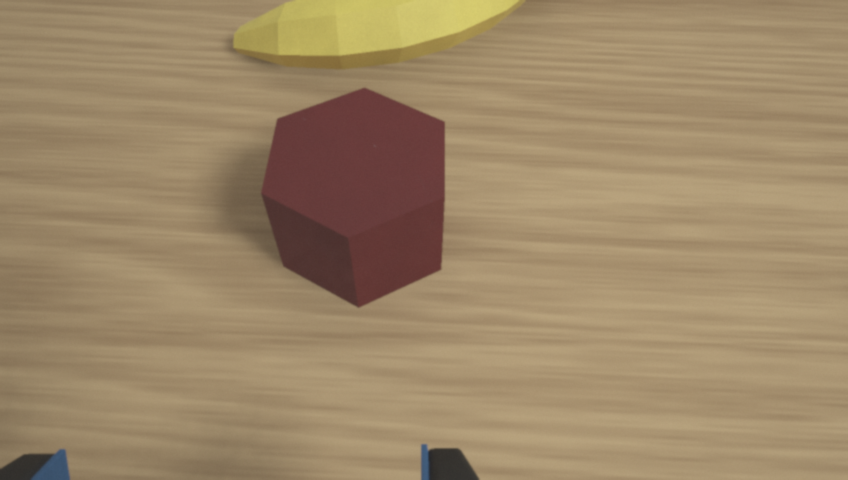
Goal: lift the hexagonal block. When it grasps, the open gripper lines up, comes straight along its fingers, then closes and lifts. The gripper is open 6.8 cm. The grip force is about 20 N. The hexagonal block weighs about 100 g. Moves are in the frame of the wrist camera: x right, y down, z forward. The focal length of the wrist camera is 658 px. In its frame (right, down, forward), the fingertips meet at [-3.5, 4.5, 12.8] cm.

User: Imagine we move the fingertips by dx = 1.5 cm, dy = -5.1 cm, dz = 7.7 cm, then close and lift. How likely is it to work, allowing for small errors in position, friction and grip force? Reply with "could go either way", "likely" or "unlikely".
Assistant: could go either way
